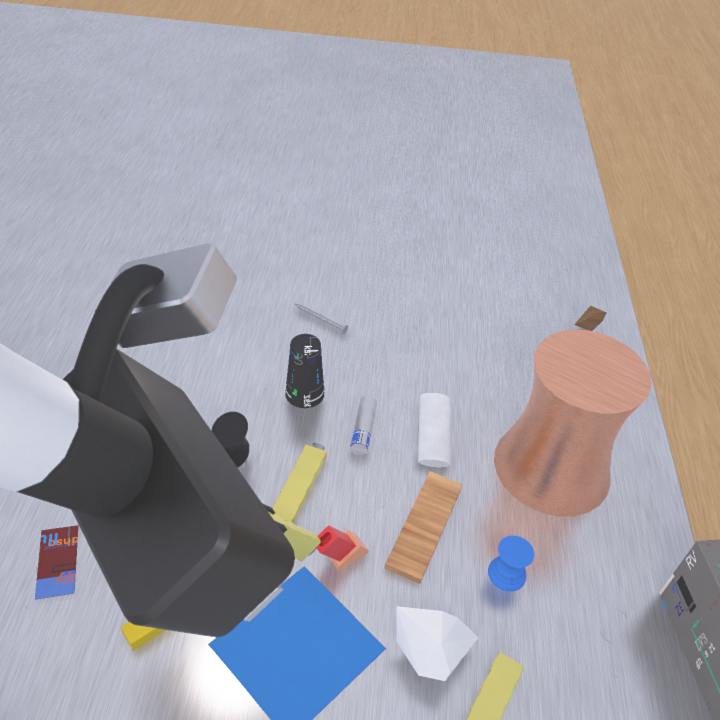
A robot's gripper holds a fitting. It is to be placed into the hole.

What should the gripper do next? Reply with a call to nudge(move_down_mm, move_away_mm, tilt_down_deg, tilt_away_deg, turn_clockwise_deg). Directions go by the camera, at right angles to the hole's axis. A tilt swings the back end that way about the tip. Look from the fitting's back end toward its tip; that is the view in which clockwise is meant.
nudge(-8.8, -4.9, 0, 0, 3)
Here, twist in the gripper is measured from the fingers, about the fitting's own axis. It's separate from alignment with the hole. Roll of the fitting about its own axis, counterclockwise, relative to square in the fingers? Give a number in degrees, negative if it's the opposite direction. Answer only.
+3.2
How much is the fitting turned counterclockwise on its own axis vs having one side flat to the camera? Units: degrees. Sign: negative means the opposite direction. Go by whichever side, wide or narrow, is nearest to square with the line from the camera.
-24.5
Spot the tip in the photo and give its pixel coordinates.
(311, 548)
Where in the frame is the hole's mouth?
(324, 539)
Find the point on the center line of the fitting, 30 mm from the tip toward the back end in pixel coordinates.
(289, 539)
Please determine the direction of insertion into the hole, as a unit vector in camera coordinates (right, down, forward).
[0.38, 0.39, 0.84]
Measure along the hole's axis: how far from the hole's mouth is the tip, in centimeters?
0.26 cm
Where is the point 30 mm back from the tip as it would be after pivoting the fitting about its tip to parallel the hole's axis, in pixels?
(289, 539)
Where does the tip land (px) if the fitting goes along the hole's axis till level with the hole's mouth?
(313, 549)
